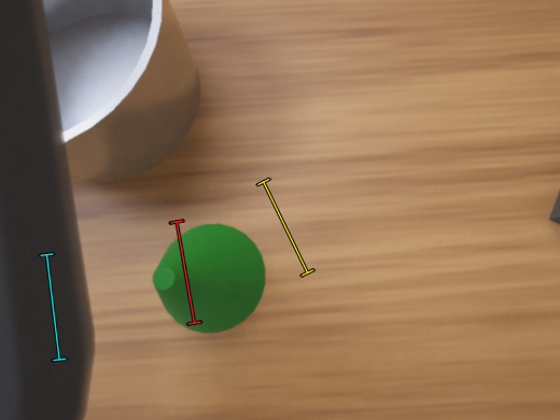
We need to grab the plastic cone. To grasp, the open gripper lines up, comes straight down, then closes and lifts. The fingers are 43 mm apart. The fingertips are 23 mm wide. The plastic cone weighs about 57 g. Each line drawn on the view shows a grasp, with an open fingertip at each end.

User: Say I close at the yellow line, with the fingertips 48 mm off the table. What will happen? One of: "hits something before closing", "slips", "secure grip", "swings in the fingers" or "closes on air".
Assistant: closes on air
